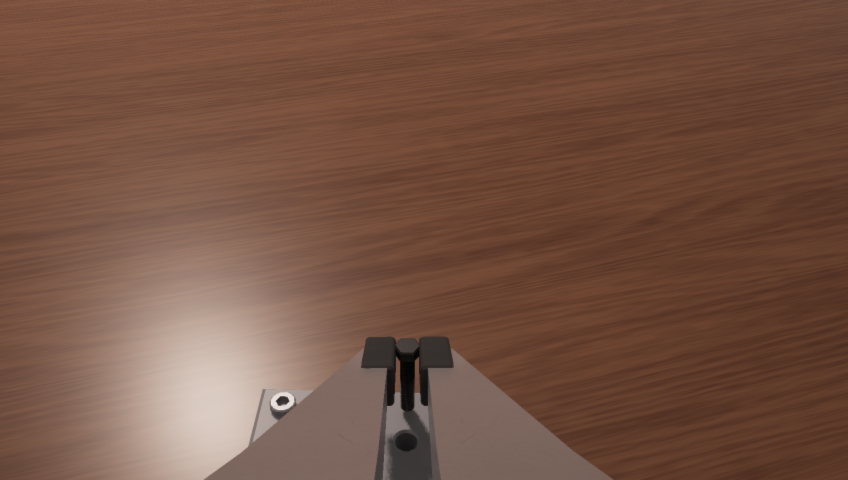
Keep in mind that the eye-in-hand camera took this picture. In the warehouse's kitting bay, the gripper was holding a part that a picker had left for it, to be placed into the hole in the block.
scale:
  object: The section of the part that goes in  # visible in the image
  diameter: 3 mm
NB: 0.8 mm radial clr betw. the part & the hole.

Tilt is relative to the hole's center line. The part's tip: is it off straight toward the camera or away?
Toward, by 2°.
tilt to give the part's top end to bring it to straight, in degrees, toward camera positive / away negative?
+2°
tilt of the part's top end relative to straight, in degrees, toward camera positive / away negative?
-2°
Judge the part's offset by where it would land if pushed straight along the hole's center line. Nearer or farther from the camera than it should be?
farther
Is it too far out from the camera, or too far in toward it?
Too far out from the camera, 7.8 mm.
